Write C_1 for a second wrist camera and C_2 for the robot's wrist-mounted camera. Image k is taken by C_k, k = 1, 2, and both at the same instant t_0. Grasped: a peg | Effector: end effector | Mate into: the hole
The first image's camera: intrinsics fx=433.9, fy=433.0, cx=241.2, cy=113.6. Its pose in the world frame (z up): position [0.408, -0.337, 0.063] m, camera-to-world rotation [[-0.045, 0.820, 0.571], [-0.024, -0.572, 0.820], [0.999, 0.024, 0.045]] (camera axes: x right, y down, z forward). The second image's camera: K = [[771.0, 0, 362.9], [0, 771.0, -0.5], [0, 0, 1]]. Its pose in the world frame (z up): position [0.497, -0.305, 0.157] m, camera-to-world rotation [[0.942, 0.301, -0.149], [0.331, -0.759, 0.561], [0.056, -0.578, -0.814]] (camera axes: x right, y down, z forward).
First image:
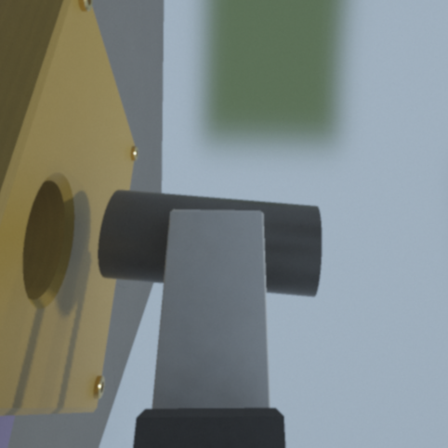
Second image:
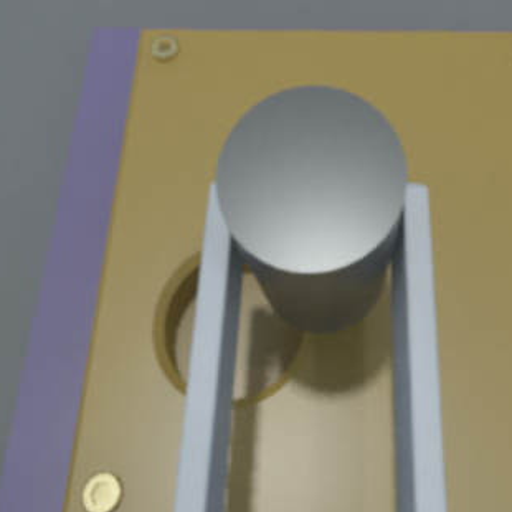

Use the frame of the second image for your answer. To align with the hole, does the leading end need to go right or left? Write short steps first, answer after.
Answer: Leading end at (323, 265), hole at (234, 319)
Gap along the axis ≈ 8.0 mm
Pushed straight in, it lands at (322, 280)
Its miss has a component of 86.0 px right
Scale that way ≈ 6.4 px/mm
Offset = 86.0 / 6.4 = 13.4 mm
Answer: left
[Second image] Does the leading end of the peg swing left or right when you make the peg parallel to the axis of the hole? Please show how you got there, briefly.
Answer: Leading end at (323, 265)
30 mm back along its center line: (316, 212)
If it were straight, that would be at (327, 190)
The difference has a component of 9.6 px left
At about 8.47 px/mm, that's 9.6 / 8.47 = 1.1 mm
Its rear end leans asin(1.1 / 30) = 2° that way, so its leading end points right
Answer: left
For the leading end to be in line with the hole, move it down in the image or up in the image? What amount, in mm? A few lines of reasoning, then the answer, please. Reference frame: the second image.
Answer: Leading end at (323, 265), hole at (234, 319)
Gap along the axis ≈ 8.0 mm
Pushed straight in, it lands at (322, 280)
Its miss has a component of 40.6 px up in the image
Scale that way ≈ 6.65 px/mm
Offset = 40.6 / 6.65 = 6.1 mm
Answer: 6.1 mm down
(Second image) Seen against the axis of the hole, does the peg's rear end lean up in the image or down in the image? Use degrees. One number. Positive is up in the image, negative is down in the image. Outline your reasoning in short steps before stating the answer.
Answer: Leading end at (323, 265)
30 mm back along its center line: (316, 212)
If it were straight, that would be at (327, 190)
The difference has a component of 22.2 px down in the image
At about 8.18 px/mm, that's 22.2 / 8.18 = 2.7 mm
Its rear end leans asin(2.7 / 30) = 5° that way, so its leading end points up in the image
Answer: -5
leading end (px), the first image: (113, 232)
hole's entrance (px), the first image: (52, 237)
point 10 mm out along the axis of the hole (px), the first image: (105, 238)
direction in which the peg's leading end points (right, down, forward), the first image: [-1.00, -0.07, 0.04]
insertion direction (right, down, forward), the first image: [-1.00, -0.02, -0.05]
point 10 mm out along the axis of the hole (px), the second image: (228, 302)
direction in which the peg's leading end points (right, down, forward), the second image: [-0.02, 0.50, 0.86]
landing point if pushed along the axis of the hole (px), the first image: (77, 232)
